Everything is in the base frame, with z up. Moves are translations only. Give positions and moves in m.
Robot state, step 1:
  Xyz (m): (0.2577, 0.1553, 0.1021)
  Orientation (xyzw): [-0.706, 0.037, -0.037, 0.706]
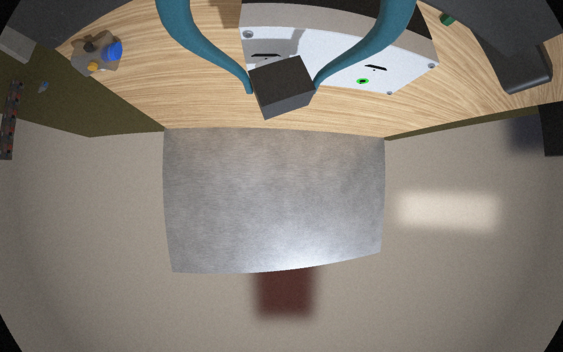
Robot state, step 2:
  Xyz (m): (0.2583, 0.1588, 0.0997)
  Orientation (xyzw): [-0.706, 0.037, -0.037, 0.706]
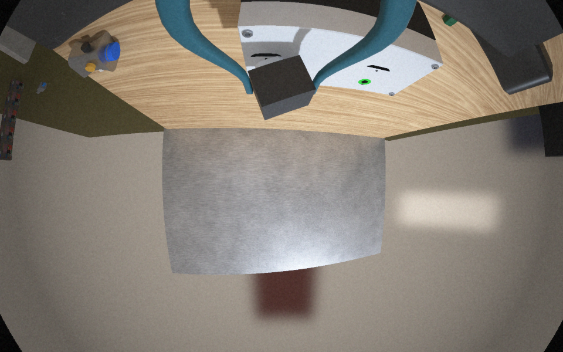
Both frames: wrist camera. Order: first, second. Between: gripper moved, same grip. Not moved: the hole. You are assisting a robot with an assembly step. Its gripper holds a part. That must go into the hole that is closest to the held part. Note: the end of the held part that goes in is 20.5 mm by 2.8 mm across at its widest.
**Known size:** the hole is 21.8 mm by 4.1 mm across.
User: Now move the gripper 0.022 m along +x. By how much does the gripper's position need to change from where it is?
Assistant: (0.0220, 0.0000, 0.0000)
